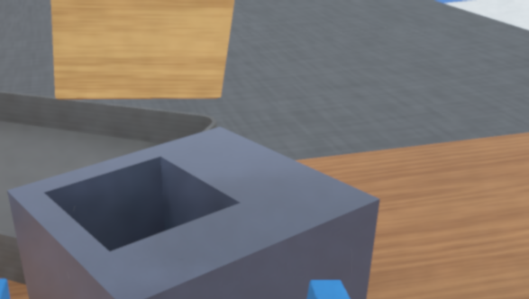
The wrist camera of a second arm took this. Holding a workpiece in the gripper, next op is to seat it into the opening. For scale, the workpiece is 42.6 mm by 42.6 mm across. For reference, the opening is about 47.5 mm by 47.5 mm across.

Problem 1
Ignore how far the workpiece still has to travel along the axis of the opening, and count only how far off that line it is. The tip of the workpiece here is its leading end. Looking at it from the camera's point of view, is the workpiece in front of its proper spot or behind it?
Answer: front

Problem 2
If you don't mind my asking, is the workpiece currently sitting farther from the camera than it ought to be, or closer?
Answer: closer

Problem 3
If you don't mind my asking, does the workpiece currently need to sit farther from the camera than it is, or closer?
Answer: farther

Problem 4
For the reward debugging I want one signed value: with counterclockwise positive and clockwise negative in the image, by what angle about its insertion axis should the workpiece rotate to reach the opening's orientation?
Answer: 24°

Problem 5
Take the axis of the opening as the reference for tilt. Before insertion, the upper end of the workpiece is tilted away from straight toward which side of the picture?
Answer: Right

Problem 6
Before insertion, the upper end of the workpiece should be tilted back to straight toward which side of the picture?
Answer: Left

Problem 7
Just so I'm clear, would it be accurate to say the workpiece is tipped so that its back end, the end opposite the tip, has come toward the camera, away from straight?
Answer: Yes

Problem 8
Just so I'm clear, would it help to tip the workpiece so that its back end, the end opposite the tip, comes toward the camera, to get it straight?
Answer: No

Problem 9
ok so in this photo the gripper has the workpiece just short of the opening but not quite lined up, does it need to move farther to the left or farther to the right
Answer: farther to the left

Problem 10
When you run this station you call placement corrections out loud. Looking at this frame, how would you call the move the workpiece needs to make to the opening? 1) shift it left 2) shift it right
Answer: 1
